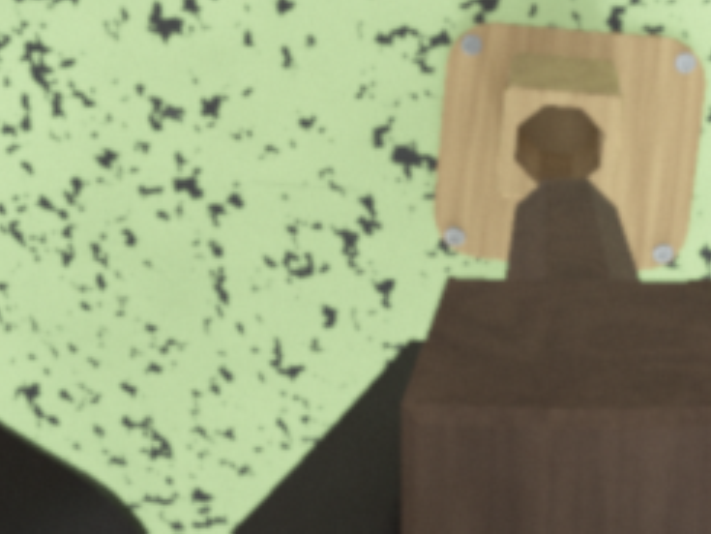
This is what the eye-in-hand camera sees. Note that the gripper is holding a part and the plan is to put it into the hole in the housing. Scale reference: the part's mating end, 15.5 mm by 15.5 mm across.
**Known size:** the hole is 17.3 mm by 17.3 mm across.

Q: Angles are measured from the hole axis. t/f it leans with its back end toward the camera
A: true
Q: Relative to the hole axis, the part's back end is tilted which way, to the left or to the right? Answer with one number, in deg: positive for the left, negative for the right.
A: -1
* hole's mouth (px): [559, 146]
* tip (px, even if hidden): [565, 224]
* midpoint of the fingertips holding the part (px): [579, 371]
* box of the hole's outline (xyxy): [514, 104, 604, 188]
